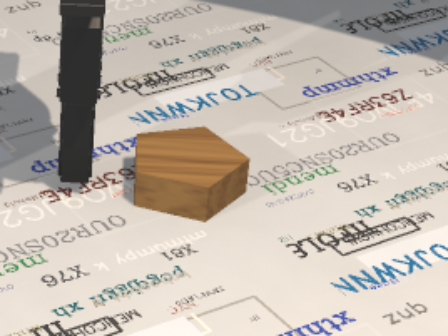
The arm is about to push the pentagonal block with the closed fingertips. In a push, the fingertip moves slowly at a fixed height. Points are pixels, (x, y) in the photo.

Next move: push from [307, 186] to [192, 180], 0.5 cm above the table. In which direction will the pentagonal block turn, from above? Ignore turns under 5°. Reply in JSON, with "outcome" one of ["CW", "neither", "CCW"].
{"outcome": "neither"}
